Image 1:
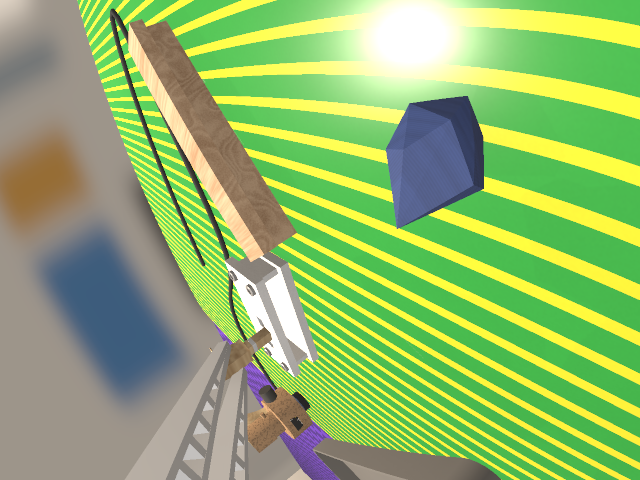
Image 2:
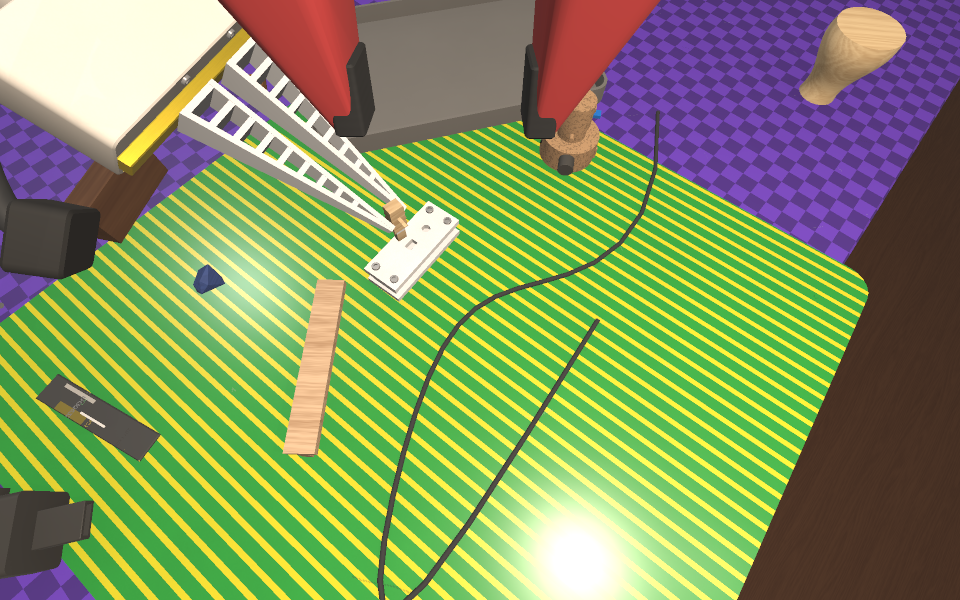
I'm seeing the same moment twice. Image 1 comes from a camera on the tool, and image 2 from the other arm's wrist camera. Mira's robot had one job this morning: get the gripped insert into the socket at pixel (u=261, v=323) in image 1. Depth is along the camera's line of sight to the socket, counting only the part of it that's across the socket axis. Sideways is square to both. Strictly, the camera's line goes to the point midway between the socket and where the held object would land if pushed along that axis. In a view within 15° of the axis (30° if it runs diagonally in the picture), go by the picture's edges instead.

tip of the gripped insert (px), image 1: [268, 333]
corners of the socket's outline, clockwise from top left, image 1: [256, 315], [261, 320], [266, 330], [260, 325]
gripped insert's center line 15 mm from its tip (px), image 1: [242, 352]
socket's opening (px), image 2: [411, 244]
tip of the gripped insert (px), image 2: [401, 236]
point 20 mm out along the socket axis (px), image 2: [407, 226]
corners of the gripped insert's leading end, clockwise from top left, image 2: [394, 237], [403, 231], [407, 236], [398, 241]
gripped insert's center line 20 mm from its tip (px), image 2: [396, 219]
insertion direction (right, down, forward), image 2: [-0.02, 0.42, 0.91]
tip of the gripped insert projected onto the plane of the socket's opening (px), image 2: [401, 238]
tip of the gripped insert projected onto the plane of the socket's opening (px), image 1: [270, 331]
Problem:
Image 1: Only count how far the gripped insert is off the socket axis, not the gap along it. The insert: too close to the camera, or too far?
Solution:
Too close
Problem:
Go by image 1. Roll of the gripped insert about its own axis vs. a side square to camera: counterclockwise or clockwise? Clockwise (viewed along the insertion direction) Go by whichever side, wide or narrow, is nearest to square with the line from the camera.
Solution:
counterclockwise
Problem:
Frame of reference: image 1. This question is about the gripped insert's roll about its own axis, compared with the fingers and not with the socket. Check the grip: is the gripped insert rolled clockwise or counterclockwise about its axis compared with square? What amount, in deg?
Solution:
28° clockwise
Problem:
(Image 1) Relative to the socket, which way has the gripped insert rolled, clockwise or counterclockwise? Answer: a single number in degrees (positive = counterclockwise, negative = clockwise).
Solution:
-14
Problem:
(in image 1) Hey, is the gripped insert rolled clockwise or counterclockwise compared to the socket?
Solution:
clockwise
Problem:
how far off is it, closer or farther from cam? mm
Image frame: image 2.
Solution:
farther, 6 mm
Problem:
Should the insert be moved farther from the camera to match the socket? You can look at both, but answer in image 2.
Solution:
No
